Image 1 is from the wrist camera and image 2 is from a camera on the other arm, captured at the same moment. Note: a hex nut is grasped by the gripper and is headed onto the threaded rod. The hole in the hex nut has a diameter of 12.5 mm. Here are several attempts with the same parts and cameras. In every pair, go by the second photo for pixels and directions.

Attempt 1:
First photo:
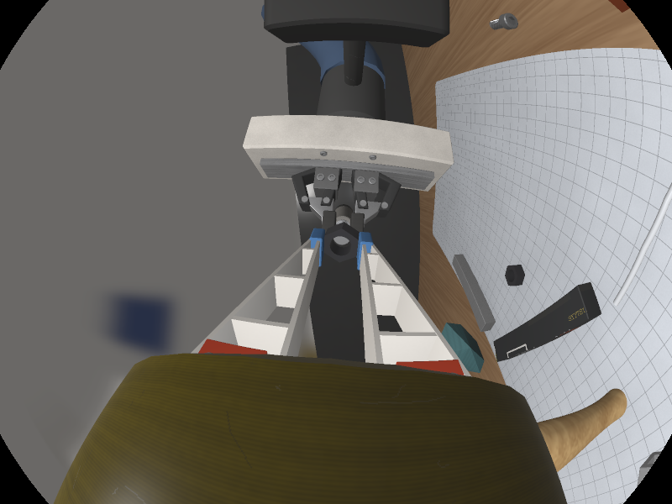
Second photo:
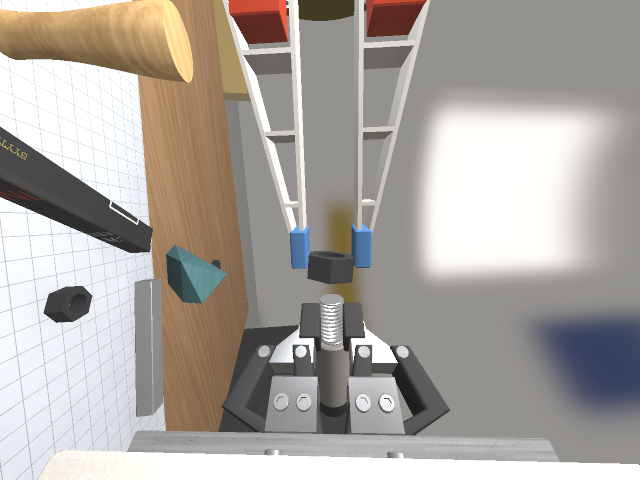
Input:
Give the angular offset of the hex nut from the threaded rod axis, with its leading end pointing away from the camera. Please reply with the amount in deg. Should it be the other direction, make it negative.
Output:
-6
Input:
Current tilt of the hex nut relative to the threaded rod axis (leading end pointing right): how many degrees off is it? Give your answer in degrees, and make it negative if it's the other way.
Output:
-6
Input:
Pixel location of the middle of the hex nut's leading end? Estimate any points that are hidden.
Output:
x=329, y=277
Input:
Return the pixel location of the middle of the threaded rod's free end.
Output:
x=331, y=298
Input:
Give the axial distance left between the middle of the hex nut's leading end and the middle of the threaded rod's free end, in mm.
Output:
12.4

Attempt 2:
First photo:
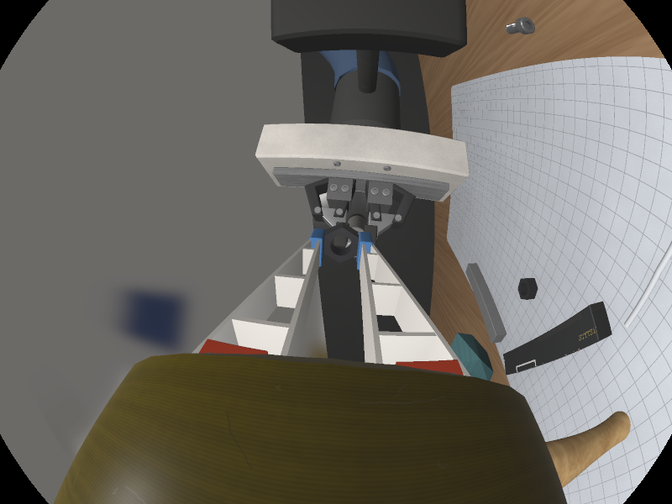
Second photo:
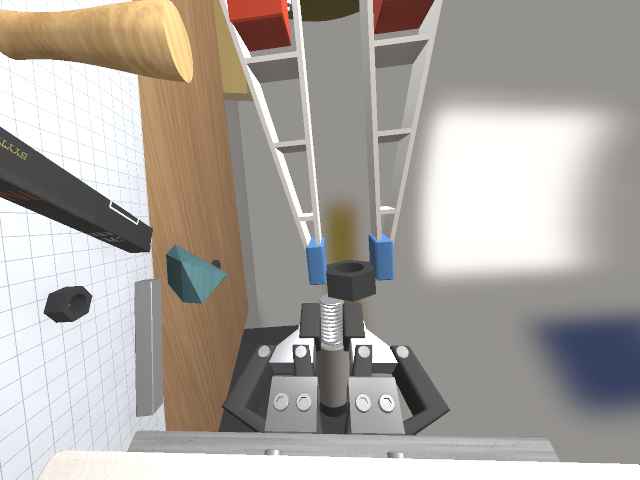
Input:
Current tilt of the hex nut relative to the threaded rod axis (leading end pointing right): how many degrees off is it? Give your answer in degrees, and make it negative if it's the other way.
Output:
4
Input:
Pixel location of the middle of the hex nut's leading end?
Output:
x=350, y=290
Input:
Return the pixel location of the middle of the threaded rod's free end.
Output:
x=331, y=298
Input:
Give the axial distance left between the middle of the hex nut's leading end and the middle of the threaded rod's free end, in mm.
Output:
8.7
